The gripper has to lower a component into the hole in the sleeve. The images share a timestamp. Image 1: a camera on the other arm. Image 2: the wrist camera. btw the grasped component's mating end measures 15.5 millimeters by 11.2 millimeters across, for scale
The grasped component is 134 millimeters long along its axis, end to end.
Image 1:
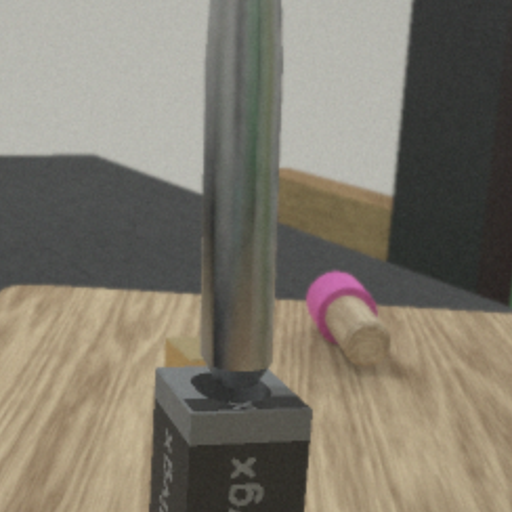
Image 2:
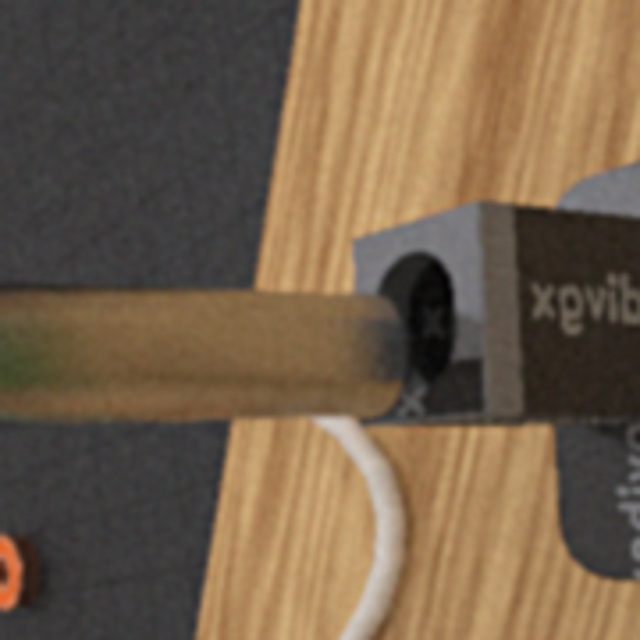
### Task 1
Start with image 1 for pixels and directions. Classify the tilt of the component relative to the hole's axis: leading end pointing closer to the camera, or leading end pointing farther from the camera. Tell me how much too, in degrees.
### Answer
1° farther
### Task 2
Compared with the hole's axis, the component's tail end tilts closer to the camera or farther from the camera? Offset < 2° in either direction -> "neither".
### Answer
neither
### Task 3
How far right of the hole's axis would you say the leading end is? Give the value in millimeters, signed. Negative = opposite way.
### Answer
0.7
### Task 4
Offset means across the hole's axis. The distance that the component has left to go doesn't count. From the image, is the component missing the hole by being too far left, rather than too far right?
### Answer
No
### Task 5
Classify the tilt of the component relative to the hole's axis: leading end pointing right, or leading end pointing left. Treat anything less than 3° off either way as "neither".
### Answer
neither
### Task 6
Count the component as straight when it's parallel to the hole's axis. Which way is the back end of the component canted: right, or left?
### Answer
It's canted left.
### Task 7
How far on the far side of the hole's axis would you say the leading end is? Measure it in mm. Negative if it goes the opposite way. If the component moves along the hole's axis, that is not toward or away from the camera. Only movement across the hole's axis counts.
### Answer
-4.5
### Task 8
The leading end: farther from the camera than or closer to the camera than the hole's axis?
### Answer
Closer
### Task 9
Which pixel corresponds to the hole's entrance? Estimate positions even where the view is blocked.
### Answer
(230, 386)
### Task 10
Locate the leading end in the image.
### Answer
(235, 379)
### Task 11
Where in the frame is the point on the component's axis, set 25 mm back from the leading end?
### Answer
(238, 238)
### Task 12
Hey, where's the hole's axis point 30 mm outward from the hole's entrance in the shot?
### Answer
(241, 220)
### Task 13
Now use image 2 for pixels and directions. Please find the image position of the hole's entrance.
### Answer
(414, 320)
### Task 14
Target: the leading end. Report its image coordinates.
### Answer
(395, 355)
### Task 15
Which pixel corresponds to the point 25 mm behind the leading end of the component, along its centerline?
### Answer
(229, 354)
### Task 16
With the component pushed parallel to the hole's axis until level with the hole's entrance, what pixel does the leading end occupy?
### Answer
(411, 356)
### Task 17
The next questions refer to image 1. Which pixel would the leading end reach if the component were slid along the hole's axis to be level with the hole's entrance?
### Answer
(234, 394)
